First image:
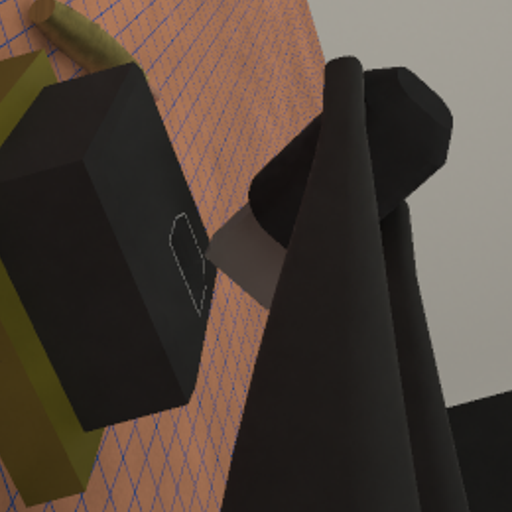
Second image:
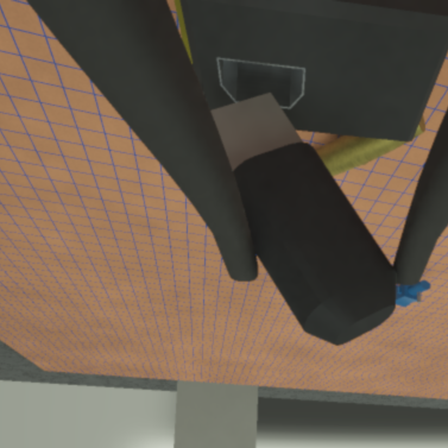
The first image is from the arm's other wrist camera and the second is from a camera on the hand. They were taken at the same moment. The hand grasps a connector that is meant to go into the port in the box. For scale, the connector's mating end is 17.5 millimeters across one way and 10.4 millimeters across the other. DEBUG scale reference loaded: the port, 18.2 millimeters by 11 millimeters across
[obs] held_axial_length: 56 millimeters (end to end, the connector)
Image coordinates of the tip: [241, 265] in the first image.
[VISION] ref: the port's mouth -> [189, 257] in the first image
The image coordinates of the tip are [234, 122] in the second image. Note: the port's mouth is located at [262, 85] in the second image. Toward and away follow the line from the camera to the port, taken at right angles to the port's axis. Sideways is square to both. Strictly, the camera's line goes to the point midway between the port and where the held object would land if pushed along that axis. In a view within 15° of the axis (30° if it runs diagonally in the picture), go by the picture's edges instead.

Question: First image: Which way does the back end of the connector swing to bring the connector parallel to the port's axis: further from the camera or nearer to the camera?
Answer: Further
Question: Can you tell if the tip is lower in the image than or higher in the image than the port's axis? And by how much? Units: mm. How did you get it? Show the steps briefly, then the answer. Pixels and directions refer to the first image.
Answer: Tip at [241, 265], port at [189, 257]
Gap along the axis ≈ 9.4 mm
Pushed straight in, it lands at [199, 277]
Its miss has a component of 21.4 px toward the bottom of the picture
Scale that way ≈ 5.32 px/mm
Offset = 21.4 / 5.32 = 4.0 mm
Final answer: Lower, 4.0 mm
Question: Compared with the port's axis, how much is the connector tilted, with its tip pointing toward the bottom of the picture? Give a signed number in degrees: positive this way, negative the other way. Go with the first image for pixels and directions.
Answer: 21
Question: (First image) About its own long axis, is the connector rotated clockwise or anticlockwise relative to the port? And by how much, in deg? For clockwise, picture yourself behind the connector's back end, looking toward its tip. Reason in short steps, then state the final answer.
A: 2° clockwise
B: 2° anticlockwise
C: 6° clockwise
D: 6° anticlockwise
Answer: Across its tip, its midline runs from [210, 238] to [272, 292]
Matched to the port, that would run from [209, 241] to [273, 288]
So it's rolled about 6° clockwise
Final answer: C
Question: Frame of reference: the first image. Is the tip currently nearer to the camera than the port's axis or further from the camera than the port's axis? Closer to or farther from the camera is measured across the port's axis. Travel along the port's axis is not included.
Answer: Further
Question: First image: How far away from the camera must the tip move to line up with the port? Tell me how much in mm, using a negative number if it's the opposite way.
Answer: -4.4
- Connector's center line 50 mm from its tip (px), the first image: [404, 116]
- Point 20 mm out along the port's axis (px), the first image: [281, 232]
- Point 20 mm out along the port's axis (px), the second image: [259, 166]
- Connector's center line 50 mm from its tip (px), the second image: [350, 303]
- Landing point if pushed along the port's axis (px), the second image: [236, 85]
